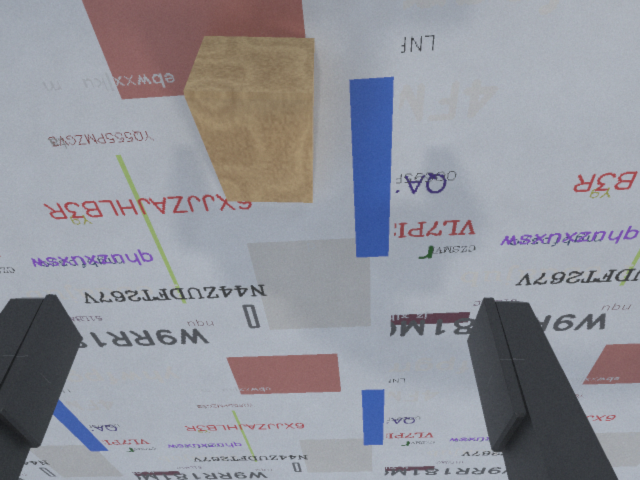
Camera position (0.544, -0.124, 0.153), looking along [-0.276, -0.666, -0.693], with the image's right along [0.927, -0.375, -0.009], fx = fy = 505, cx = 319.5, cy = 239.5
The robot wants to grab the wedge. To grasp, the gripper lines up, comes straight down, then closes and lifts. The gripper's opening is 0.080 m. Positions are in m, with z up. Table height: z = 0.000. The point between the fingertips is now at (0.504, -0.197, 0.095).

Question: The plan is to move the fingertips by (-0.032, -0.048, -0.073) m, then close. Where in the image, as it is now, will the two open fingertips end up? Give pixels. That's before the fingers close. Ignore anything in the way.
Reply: (161, 242) and (372, 244)

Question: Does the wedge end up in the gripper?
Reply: No

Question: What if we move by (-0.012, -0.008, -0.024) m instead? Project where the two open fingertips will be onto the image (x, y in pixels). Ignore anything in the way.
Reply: (89, 263) and (409, 265)

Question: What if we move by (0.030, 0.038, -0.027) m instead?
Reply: (109, 27) and (580, 29)
